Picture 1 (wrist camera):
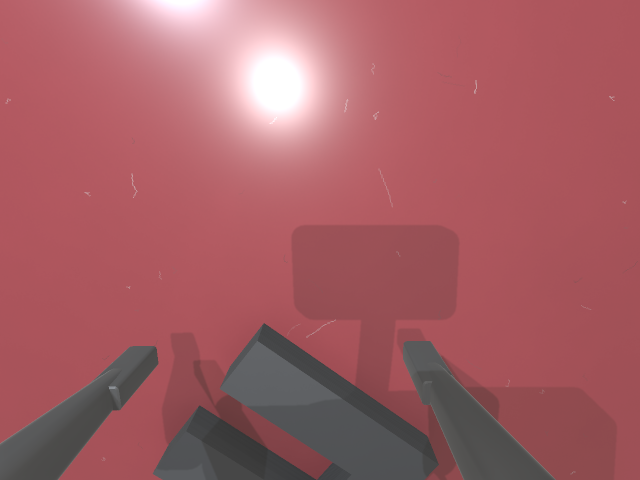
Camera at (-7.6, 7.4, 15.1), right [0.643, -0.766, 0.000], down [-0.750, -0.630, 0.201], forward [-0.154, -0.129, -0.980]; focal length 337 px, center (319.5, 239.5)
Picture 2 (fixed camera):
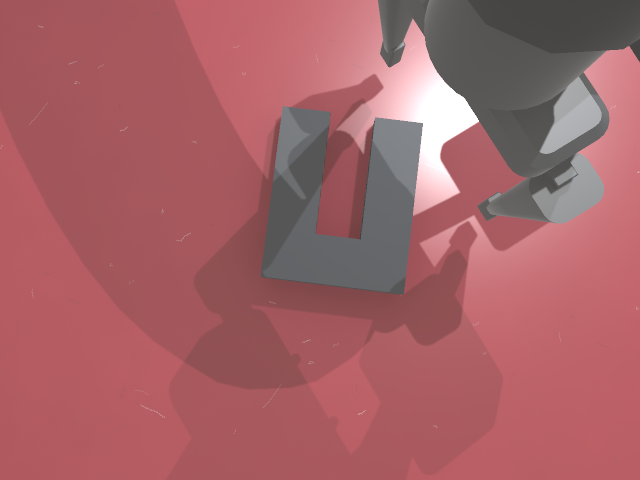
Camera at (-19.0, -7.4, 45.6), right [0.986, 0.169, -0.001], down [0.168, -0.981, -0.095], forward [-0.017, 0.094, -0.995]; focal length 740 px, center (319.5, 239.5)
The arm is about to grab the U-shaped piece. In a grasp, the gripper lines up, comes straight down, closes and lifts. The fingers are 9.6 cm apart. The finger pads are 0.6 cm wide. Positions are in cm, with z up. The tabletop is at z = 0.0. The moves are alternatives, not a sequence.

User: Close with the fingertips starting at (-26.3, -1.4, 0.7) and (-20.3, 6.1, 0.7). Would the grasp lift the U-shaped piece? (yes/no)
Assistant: no

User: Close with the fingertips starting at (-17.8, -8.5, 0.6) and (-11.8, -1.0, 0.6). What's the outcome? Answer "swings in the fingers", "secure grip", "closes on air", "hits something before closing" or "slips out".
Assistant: slips out

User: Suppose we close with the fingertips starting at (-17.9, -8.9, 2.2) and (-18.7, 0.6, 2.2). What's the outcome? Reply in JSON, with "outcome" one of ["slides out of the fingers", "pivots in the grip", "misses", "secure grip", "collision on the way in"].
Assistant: {"outcome": "misses"}
